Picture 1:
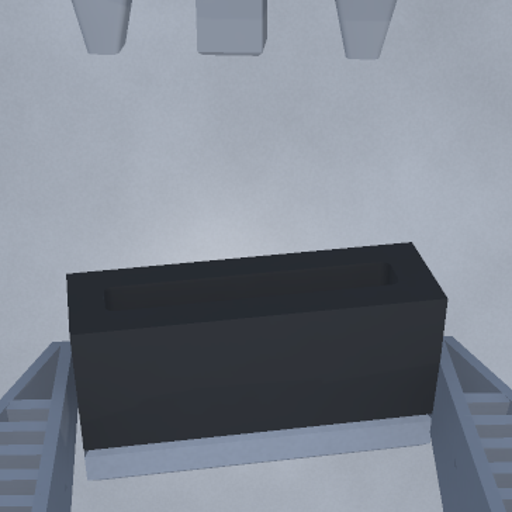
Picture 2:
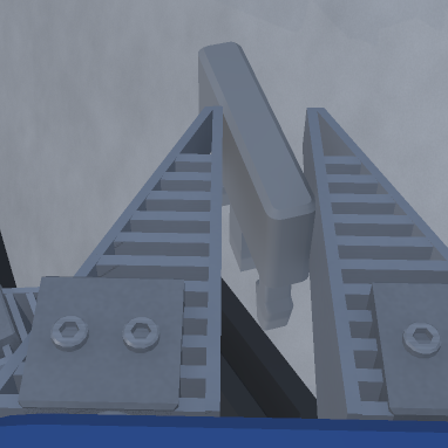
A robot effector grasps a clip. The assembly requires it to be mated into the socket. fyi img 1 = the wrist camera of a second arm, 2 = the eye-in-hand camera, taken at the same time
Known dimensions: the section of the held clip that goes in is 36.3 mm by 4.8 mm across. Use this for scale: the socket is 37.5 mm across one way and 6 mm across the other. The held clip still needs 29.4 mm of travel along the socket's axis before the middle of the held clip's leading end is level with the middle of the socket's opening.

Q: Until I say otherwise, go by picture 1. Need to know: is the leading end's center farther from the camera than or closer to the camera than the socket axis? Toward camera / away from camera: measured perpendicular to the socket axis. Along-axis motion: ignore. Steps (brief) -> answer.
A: Picture 1: leading end at (232, 49), socket at (251, 285)
Picture 2: leading end at (247, 255), socket at (237, 352)
Let g be the gap along the axis, d the offset away from picture 1's camera, and s the offset to the right in picture 1
s ≈ -2.0 mm
In picture 1 it looks 26.5 mm out along the axis: 0.86 g + 0.5 d = 26.5
In picture 2 it looks 1.0 mm across the axis (right is positive): 0.9 d + 0.44 s = 1.0
Solving: g = 29.6 mm, d = 2.1 mm
=> Farther
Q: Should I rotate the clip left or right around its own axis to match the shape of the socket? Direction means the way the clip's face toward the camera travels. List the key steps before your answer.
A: Across its leading end, its midline runs from (91, 47) to (379, 52)
Matched to the socket, that would run from (87, 60) to (374, 39)
So it's rolled about 16° left
=> Right
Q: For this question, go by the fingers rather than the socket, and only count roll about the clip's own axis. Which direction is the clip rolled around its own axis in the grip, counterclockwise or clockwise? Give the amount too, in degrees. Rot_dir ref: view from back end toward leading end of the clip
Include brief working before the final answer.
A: Across its leading end, its midline runs from (91, 47) to (379, 52)
Square in the fingers, that would run from (106, 34) to (372, 66)
So it's rolled about 17° counterclockwise
=> 17° counterclockwise
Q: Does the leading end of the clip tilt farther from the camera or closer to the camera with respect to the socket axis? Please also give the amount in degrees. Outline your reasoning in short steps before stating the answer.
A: If it were straight, the clip would be seen about 72° from end-on
It's seen about 72° from end-on
Its back end leans 72 - 72 = 0°
=> 0°
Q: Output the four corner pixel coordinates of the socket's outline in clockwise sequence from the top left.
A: (102, 287), (388, 261), (401, 283), (105, 312)
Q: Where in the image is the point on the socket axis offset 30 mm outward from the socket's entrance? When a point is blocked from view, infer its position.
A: (250, 50)
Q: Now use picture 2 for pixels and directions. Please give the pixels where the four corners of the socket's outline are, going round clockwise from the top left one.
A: (178, 295), (202, 283), (303, 417), (278, 432)
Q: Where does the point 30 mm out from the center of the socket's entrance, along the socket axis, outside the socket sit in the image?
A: (241, 264)
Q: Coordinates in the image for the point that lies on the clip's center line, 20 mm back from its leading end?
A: (250, 182)
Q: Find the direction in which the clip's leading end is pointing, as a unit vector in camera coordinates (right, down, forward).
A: [0.01, 0.71, 0.70]
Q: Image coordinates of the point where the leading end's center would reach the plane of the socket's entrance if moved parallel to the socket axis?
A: (242, 341)
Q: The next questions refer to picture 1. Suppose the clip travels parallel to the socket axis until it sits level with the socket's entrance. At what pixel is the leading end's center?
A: (235, 277)
